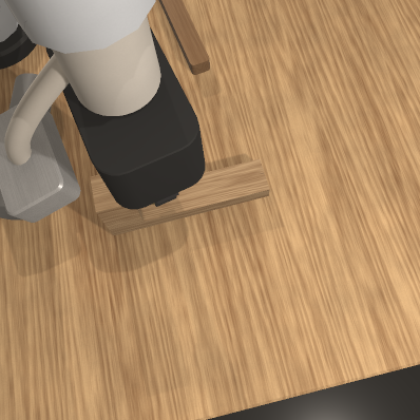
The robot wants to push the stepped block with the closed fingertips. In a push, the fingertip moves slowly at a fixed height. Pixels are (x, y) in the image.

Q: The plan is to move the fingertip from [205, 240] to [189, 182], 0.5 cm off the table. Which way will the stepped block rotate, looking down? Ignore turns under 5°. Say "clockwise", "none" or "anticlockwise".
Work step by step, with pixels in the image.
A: In the image, it goes mostly up.
The center of mass is at [162, 198]. Projected to the push's height, it's at [164, 203].
The push's line passes right of the center of mass.
Pushing up, right of the center of mass, turns it counterclockwise.
Answer: anticlockwise
